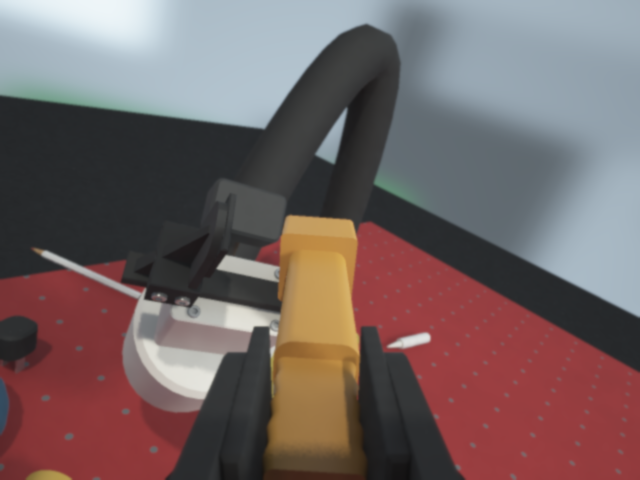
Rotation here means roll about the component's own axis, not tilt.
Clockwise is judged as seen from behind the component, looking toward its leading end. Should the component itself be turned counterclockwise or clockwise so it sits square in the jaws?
counterclockwise
